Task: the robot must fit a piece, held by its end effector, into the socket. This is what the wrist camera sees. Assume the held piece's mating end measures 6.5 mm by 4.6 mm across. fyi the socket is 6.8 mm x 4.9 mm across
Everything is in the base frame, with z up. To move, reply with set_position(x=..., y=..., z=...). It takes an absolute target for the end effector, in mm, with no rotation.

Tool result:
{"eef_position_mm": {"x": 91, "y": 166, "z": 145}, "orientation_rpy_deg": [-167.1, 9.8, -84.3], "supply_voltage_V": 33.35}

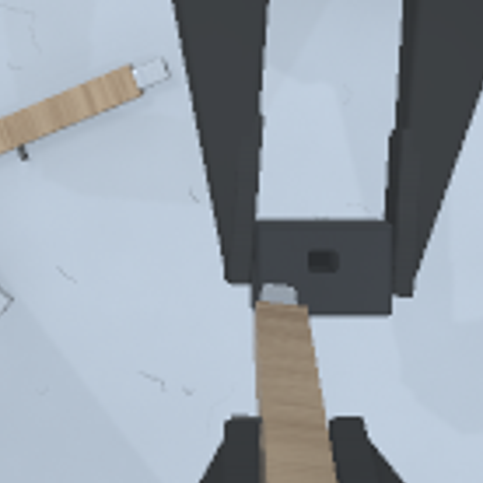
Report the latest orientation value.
[-167.1, 9.8, -84.3]
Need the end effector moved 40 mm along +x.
set_position(x=131, y=166, z=145)
